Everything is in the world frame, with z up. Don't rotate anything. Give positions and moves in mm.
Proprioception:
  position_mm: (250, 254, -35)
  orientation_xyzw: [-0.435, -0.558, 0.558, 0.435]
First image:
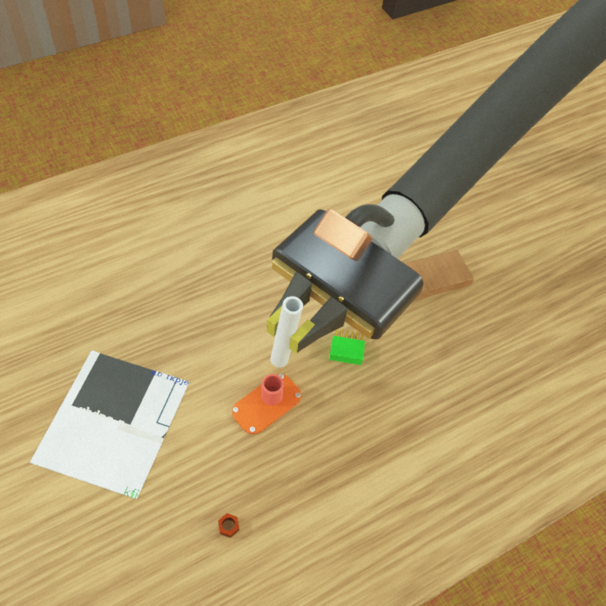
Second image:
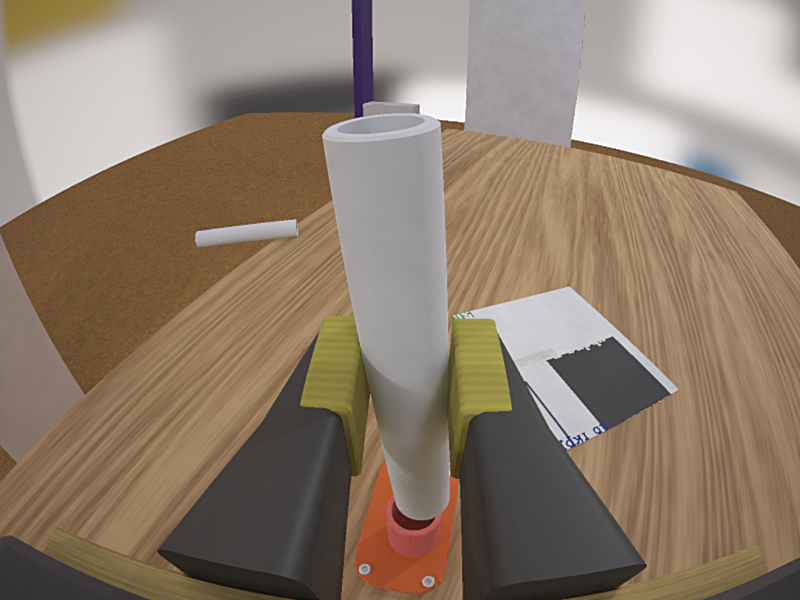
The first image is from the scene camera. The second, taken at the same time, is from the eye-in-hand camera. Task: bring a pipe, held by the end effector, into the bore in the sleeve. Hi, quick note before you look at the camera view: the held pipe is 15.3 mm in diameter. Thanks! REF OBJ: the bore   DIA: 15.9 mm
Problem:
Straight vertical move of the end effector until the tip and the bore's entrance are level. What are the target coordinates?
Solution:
(250, 254, -65)

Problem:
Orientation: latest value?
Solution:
[-0.435, -0.558, 0.558, 0.435]
